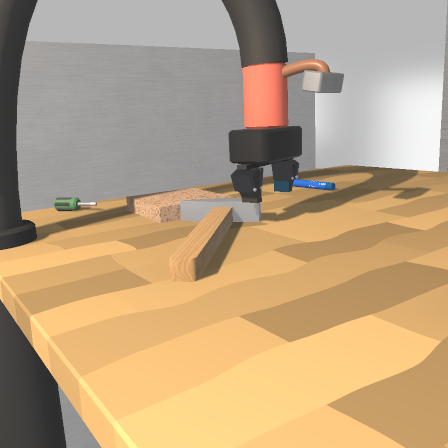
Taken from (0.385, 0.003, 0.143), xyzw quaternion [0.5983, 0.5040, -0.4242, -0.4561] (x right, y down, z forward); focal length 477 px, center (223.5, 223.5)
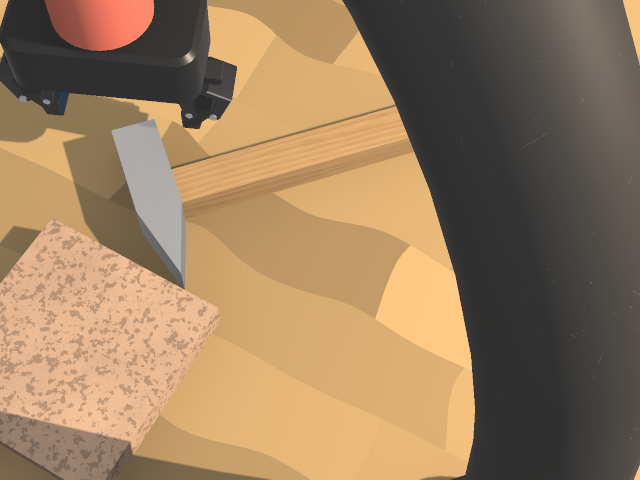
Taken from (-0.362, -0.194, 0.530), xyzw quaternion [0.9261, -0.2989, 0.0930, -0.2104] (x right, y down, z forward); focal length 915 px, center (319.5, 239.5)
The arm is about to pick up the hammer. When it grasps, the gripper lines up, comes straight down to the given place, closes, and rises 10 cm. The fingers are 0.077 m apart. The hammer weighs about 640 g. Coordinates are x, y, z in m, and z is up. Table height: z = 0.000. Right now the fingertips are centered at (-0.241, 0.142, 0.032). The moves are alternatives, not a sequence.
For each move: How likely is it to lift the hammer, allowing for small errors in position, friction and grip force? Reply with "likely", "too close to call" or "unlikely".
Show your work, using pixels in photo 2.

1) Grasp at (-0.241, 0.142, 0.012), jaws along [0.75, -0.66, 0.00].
Open fingertips: (73, 118) and (188, 129)
Their height above the table: 0.012 m
Way in: clear.
The fingers overlap it by 0.017 m from their tips.
They meet a corner or a slope.
That's too steep for friction to hold.
Answer: unlikely

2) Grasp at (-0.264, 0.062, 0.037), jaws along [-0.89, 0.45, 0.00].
Open fingertips: (97, 217) and (224, 201)
Their height above the table: 0.037 m
Way in: clear.
Between the pads: nothing. They close 0.008 m short of it.
Answer: unlikely
